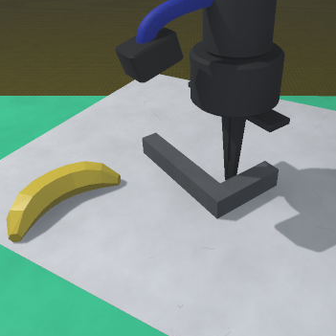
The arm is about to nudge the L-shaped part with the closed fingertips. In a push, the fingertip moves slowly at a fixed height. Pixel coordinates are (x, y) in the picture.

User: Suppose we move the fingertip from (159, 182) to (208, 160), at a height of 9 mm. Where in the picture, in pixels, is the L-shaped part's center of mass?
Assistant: (202, 174)

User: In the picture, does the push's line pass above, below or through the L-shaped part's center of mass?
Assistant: Above it

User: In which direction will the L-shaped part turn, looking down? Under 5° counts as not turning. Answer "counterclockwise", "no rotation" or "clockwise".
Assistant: clockwise
